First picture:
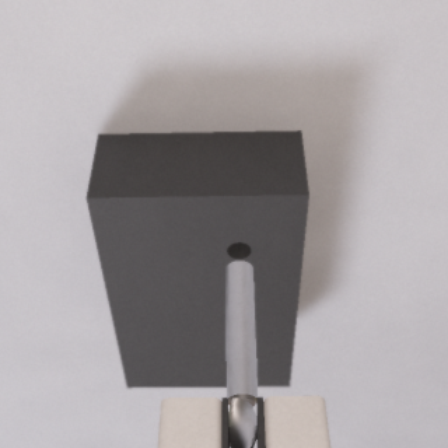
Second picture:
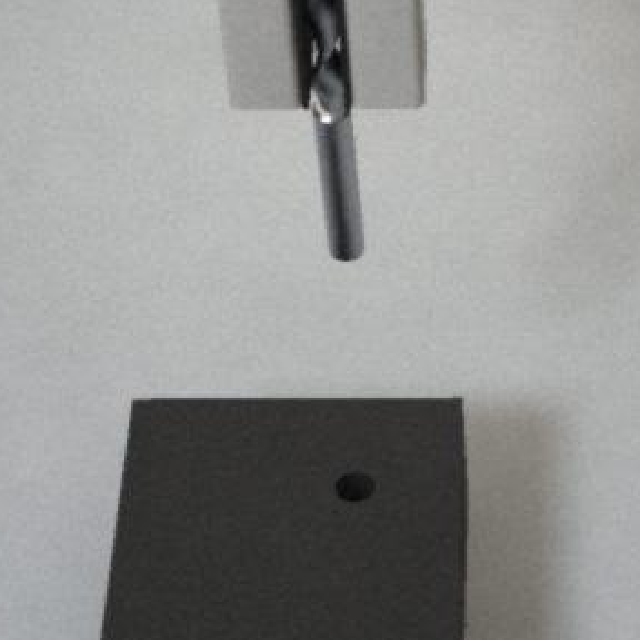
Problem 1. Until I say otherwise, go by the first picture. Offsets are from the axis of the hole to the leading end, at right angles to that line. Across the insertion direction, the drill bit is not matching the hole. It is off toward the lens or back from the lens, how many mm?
Toward the lens, 20.4 mm.
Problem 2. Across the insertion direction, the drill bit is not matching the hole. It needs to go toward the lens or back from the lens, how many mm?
Back from the lens, 20.4 mm.
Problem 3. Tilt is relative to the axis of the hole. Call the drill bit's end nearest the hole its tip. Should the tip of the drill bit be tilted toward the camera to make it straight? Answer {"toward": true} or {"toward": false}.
{"toward": false}
